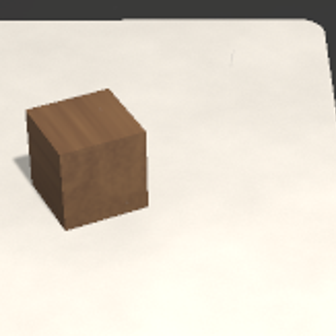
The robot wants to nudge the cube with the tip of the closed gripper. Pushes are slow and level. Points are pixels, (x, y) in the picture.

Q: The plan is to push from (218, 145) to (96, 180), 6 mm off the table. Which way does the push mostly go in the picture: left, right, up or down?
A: left

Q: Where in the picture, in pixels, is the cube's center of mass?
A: (87, 158)

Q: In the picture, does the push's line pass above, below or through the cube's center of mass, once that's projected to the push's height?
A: Through it

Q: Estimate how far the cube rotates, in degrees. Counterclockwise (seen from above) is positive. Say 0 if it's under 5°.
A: 0
